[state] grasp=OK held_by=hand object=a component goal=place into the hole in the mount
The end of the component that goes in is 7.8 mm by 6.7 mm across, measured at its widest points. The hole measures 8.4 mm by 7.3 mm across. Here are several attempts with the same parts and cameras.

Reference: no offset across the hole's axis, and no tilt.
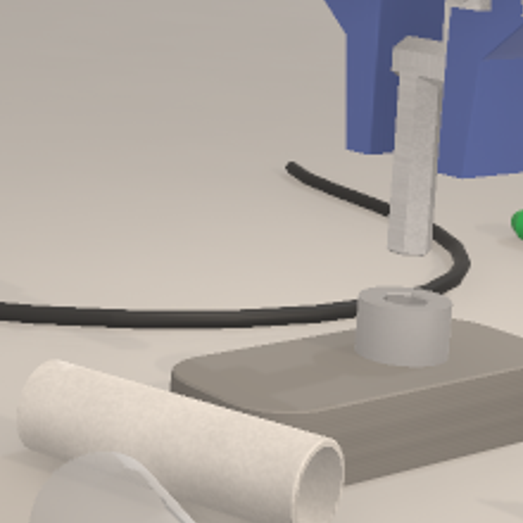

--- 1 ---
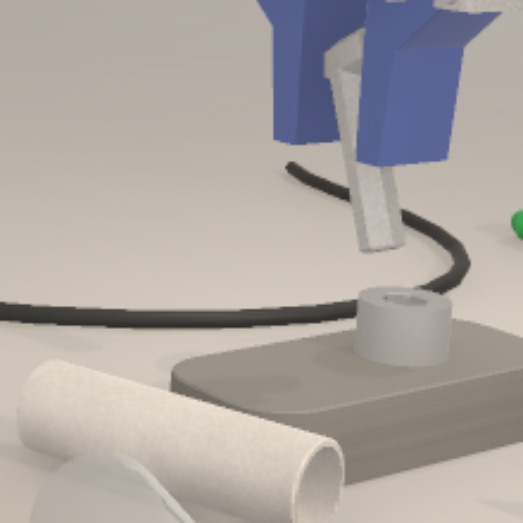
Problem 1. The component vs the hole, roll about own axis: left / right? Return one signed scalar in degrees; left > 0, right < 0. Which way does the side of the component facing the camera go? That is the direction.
18

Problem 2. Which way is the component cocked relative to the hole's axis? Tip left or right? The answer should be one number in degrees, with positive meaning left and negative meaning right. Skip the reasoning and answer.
-14

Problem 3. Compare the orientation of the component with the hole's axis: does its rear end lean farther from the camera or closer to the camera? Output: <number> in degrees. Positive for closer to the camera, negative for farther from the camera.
-17

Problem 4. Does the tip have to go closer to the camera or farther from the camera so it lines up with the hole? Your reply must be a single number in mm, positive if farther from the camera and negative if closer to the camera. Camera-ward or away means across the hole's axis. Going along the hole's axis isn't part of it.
7.0

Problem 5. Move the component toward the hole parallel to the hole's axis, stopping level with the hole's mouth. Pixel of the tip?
(379, 306)

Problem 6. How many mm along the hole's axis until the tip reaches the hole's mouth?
9.5 mm
